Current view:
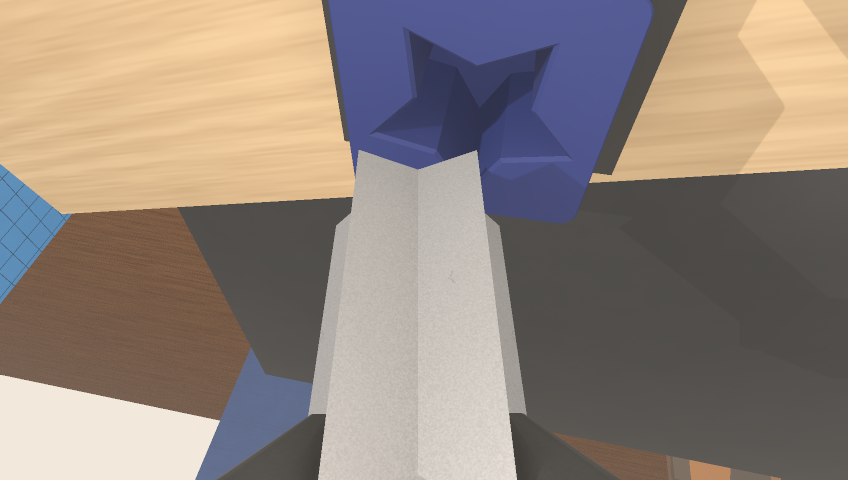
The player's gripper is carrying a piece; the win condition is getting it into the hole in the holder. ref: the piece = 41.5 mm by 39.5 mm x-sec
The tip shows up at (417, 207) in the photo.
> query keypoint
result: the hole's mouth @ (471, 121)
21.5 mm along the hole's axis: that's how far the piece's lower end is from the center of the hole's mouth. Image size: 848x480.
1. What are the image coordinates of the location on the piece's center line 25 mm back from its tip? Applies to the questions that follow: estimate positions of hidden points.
(417, 291)

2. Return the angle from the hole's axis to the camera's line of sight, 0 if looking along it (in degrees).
39.3

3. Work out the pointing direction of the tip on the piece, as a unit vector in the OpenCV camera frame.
[-0.01, -0.76, 0.65]

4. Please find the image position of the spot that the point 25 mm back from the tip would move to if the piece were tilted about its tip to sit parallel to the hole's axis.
(396, 294)

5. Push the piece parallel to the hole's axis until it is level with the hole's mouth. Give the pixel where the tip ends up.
(432, 147)

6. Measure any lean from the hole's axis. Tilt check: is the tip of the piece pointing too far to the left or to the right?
left

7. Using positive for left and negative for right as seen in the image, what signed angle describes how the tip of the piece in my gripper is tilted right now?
10.1°

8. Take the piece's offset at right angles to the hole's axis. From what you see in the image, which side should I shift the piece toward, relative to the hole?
The right

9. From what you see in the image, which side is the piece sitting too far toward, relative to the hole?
The left

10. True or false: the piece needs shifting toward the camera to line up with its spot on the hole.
True

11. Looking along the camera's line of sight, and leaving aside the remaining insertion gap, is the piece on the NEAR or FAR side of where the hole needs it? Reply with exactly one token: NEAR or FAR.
FAR

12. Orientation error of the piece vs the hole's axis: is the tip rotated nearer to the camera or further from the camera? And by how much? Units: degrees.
5.0 degrees further

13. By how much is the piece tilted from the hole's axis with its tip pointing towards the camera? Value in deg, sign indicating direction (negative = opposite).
-5.0
